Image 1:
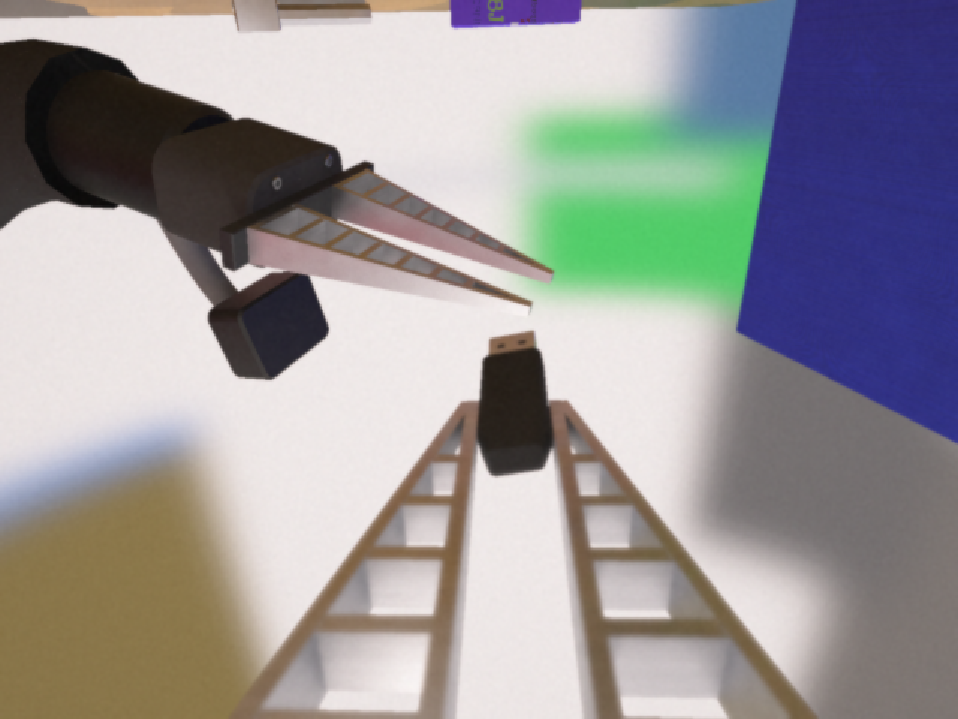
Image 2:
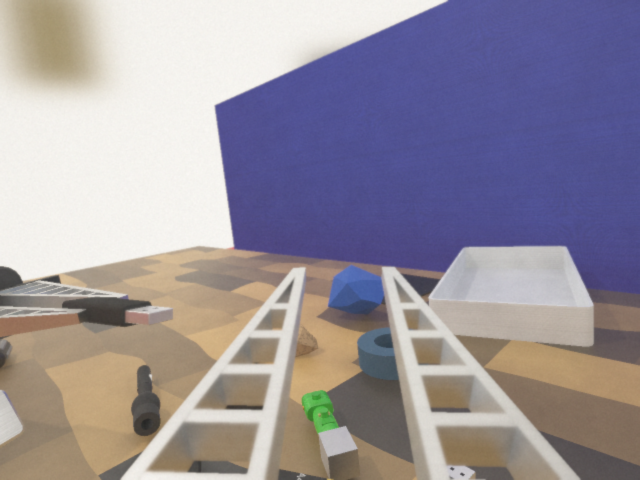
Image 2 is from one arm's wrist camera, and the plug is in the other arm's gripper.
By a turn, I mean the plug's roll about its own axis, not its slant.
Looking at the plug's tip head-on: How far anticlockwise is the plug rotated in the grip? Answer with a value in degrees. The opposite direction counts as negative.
-11
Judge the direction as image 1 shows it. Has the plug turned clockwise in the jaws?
no
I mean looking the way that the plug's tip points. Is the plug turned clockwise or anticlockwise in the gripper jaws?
anticlockwise
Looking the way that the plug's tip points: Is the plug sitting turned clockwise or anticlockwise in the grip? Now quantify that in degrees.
11 degrees anticlockwise
